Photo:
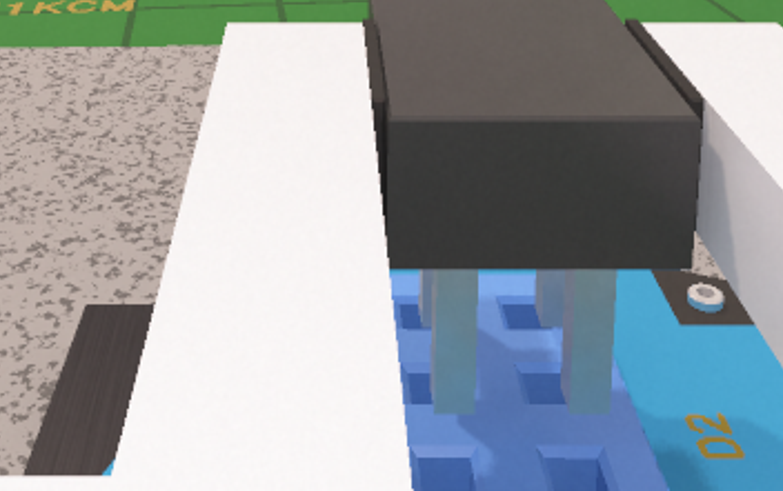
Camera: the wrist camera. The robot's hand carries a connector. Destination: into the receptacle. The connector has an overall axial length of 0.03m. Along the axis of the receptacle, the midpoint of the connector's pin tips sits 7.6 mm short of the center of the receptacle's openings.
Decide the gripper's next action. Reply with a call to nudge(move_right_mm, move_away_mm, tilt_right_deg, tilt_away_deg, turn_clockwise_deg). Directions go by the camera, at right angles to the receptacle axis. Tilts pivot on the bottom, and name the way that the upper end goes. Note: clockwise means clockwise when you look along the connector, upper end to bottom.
nudge(-0.3, 0.2, 0, 1, 0)

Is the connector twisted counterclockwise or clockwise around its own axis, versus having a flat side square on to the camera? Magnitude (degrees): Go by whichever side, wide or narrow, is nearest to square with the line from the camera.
Counterclockwise, 10°
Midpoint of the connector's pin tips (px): (496, 316)
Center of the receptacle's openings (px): (491, 382)
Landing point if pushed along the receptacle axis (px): (494, 384)
